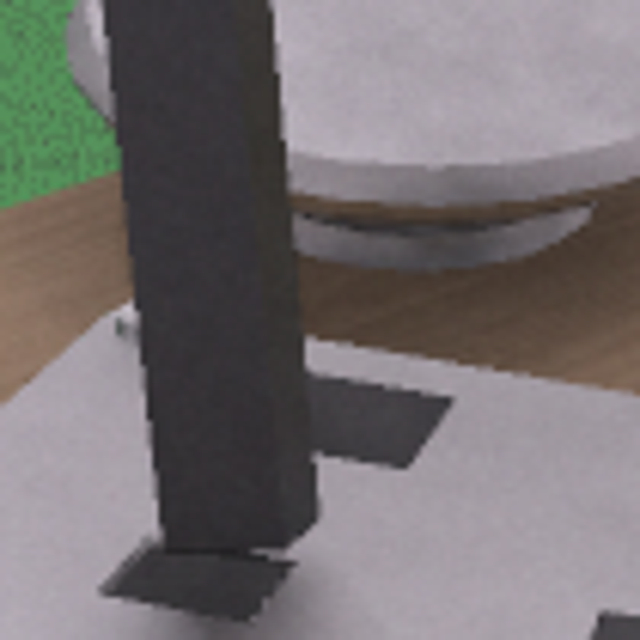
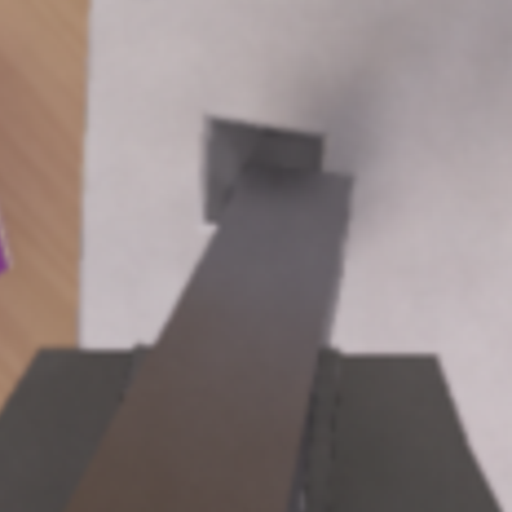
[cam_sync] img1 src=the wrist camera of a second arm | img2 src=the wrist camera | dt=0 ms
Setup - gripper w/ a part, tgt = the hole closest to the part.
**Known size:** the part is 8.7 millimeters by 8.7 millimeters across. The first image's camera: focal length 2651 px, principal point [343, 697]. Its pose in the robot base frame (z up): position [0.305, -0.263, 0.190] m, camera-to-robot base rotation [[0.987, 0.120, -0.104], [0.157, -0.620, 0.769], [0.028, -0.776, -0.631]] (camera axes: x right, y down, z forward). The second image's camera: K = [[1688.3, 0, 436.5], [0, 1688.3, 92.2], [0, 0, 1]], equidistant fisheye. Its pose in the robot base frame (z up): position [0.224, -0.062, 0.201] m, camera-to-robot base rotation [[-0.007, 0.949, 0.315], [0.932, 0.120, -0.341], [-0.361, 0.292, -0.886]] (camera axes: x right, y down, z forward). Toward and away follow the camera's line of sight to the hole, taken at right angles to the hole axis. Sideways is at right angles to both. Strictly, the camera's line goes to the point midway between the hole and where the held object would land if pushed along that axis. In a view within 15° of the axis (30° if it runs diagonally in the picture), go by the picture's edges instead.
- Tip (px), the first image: [243, 538]
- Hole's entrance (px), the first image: [198, 577]
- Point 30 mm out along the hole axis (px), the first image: [227, 139]
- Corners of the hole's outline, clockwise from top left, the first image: [152, 537], [289, 563], [247, 620], [104, 592]
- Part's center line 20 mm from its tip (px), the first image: [212, 243]
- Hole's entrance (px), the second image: [261, 183]
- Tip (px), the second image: [297, 219]
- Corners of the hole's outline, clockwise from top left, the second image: [208, 118], [323, 138], [313, 246], [201, 225]
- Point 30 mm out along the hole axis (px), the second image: [152, 351]
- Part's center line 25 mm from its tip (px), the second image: [270, 299]
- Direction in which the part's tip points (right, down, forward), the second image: [-0.01, -0.15, 0.99]
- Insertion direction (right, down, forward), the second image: [0.15, -0.33, 0.93]
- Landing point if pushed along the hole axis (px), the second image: [302, 211]
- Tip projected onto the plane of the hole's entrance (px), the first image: [241, 561]
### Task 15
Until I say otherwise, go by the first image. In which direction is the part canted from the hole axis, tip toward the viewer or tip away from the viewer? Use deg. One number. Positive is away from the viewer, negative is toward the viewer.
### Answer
-11
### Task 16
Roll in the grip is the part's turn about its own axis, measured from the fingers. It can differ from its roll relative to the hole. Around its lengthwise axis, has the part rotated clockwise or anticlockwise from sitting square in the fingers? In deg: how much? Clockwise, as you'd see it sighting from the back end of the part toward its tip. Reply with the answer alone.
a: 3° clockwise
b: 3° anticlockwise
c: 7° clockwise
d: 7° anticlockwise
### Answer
c
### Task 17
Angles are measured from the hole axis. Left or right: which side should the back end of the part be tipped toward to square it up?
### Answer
Right
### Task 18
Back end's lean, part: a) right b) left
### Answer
b
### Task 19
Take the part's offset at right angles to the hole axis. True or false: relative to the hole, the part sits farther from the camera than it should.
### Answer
True
